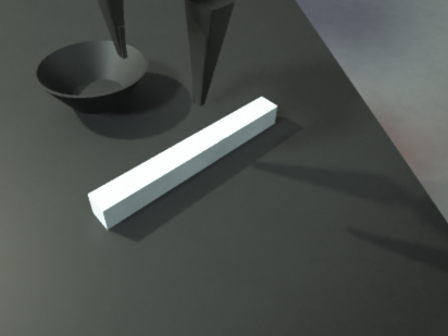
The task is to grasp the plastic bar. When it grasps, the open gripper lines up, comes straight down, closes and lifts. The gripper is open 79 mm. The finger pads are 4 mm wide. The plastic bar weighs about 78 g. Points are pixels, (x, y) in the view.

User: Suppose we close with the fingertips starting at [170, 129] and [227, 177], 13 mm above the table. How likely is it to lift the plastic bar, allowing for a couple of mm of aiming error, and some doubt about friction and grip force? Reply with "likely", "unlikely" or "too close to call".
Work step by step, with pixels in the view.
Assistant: Way in: clear.
The fingers overlap it by 9 mm from their tips.
Width at the pads: 20 mm
Once gripped, the pads press on it head-on.
Weight: about 78 g
Center of mass: [196, 153], 1 mm horizontally from the middle of where it's gripped
The pads can hold that.
Answer: likely
